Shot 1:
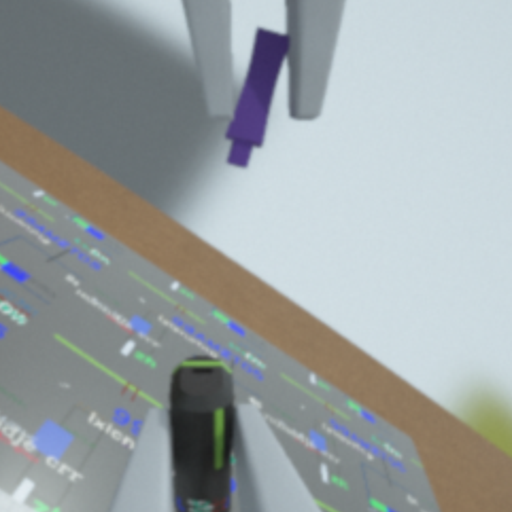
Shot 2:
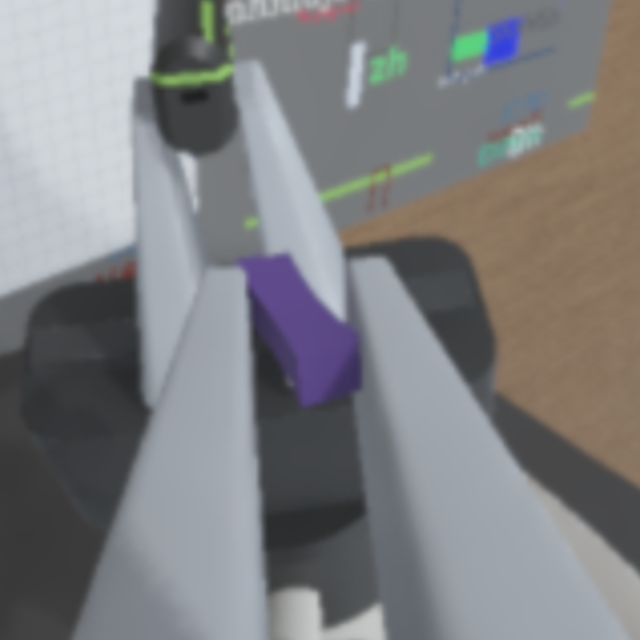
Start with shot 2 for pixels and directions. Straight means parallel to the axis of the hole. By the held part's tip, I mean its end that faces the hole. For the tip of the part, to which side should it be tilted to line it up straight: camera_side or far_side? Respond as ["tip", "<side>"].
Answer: ["tip", "camera_side"]

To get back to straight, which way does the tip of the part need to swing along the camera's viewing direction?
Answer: Toward the camera

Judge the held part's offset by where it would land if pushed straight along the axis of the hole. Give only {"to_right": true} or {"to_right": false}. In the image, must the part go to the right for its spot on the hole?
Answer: {"to_right": false}

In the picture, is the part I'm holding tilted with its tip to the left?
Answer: Yes

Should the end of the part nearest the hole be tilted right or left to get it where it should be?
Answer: right

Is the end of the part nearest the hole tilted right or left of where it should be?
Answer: left
